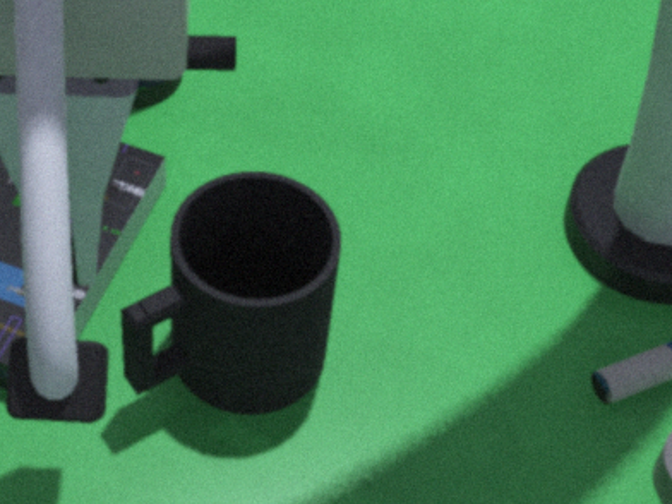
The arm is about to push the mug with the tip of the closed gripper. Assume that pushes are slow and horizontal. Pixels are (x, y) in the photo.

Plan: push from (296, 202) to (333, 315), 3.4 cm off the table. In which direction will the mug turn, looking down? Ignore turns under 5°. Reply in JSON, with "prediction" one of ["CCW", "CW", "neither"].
{"prediction": "CW"}
